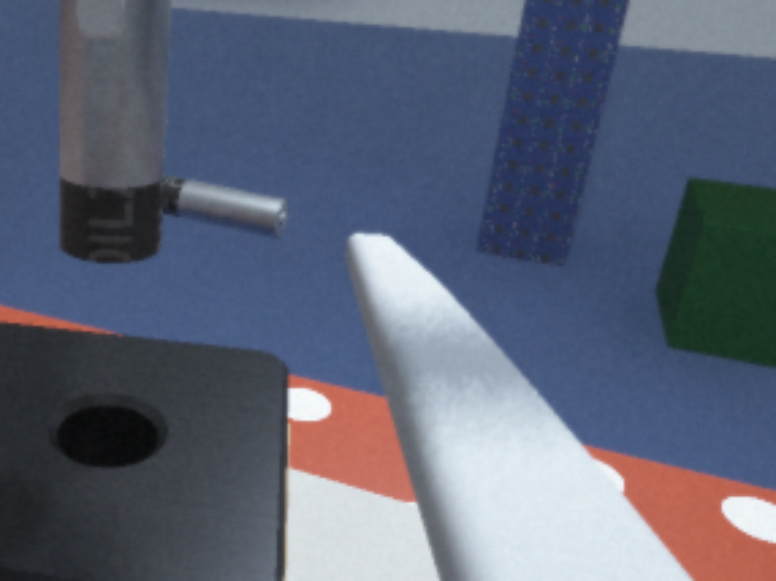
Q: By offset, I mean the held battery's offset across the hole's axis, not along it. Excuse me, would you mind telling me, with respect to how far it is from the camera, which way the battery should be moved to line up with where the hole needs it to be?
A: Nearer the camera
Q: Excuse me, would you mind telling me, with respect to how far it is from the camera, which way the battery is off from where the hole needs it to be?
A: Too far from the camera
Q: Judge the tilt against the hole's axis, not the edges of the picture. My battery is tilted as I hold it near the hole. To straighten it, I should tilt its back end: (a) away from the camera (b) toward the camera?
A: b
